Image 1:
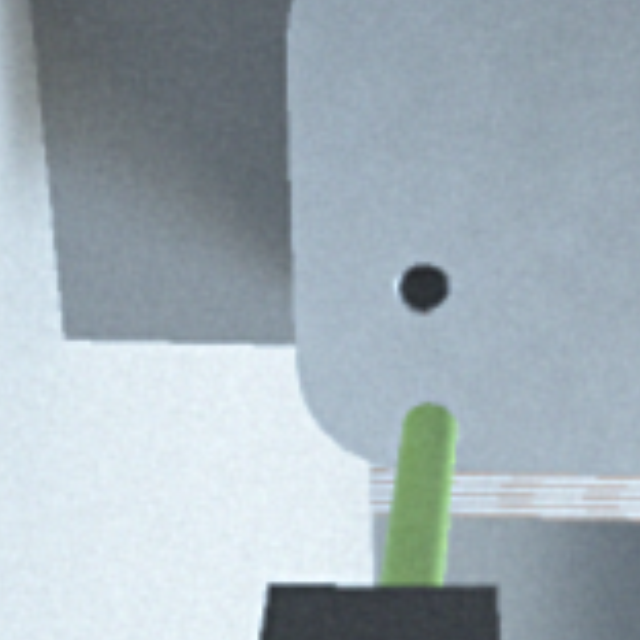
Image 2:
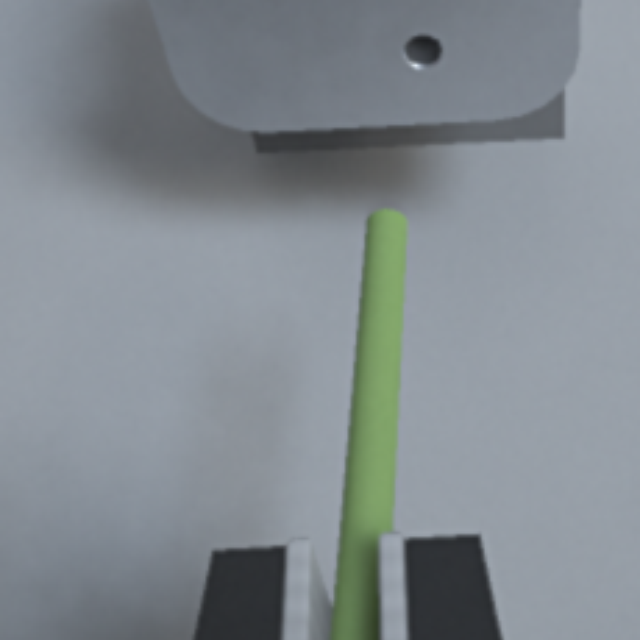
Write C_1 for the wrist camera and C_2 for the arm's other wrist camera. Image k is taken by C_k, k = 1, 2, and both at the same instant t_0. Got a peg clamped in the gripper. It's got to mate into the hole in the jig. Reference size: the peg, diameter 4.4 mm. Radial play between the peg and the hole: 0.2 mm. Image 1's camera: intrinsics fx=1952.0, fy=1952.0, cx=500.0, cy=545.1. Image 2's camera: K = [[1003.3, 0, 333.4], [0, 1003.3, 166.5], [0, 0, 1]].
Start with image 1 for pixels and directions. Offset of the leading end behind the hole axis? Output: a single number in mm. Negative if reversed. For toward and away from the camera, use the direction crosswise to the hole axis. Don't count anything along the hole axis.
-2.8
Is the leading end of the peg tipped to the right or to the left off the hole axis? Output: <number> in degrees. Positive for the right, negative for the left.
2
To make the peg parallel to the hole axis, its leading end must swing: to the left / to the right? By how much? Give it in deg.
2° left
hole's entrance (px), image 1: (423, 288)
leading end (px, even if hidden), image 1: (430, 424)
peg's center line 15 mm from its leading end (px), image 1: (418, 524)
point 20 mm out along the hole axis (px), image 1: (416, 389)
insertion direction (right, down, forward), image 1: [0.00, -0.53, 0.84]
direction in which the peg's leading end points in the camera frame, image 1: [0.03, -0.53, 0.84]
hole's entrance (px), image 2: (423, 51)
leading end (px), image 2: (387, 220)
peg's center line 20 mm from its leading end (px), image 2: (376, 383)
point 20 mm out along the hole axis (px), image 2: (418, 157)
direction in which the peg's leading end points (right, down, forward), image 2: [0.09, -0.70, 0.71]
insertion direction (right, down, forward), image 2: [0.09, -0.68, 0.73]
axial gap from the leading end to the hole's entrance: 31.0 mm
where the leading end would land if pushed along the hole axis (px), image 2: (400, 44)
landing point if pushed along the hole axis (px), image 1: (439, 261)
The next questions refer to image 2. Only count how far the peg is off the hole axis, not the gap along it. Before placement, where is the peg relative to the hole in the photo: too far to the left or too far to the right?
It's too far to the left.
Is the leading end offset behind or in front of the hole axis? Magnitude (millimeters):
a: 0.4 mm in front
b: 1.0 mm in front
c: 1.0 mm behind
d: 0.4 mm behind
b
